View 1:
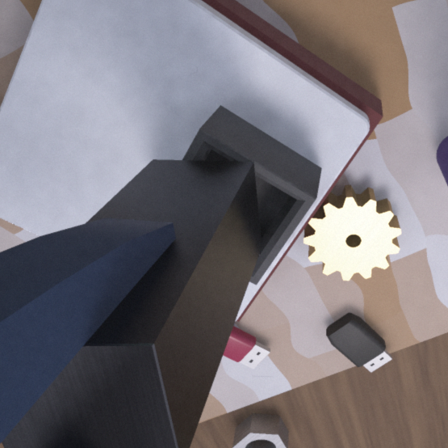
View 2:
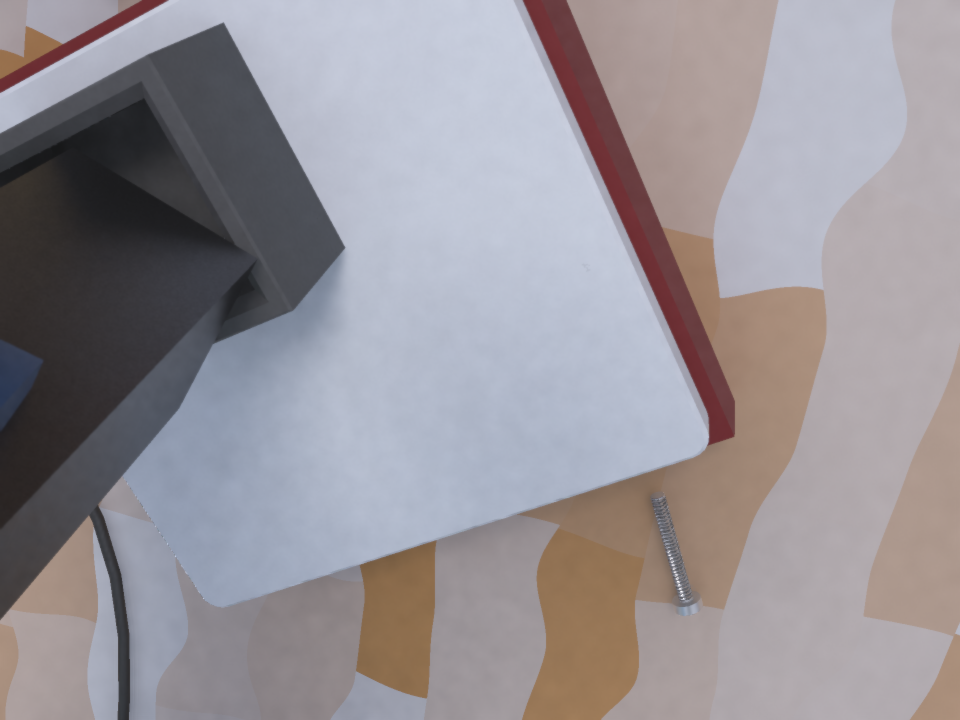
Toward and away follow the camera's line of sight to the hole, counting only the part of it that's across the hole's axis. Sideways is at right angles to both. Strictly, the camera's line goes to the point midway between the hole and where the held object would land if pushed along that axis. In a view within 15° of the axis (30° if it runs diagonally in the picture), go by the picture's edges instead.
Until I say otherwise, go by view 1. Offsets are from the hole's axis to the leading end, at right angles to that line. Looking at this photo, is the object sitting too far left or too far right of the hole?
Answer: It's sitting too far left.
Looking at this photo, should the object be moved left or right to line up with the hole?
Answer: It should be moved right.
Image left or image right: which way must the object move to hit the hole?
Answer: Image right
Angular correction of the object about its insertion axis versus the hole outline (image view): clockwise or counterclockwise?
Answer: clockwise
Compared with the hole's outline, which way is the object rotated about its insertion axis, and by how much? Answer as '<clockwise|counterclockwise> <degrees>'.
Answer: counterclockwise 33.4
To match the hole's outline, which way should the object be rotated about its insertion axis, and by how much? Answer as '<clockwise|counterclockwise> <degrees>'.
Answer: clockwise 33.4
